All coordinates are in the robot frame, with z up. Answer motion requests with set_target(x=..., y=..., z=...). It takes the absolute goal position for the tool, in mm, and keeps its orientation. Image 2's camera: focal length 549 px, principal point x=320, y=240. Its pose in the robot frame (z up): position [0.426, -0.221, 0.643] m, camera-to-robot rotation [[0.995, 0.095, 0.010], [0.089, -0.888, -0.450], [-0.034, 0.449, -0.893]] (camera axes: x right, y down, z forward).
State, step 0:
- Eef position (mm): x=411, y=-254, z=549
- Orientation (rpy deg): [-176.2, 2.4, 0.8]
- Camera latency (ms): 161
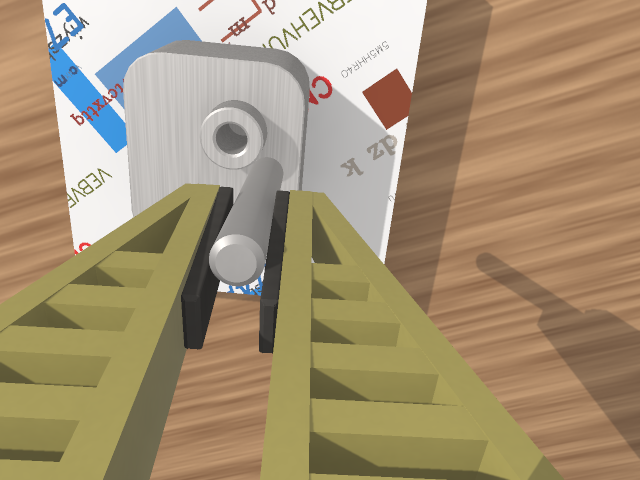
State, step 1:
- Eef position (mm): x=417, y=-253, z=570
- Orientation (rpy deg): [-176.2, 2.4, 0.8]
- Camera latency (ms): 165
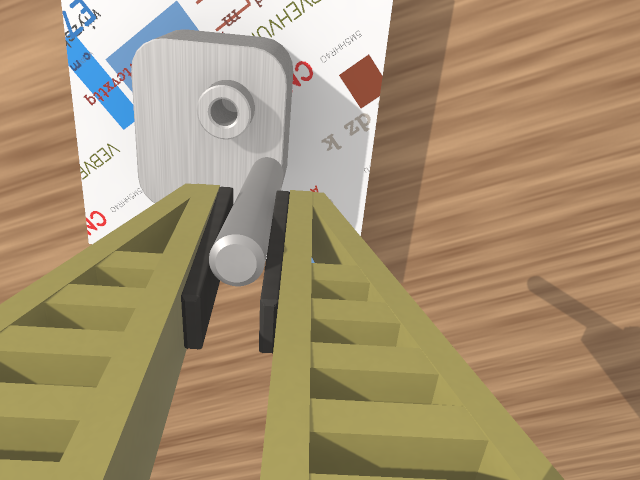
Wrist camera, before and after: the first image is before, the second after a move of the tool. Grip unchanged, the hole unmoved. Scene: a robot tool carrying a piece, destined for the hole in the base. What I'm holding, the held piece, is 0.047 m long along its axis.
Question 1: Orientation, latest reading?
[-176.2, 2.4, 0.8]
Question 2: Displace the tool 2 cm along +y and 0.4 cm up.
set_target(x=417, y=-233, z=574)
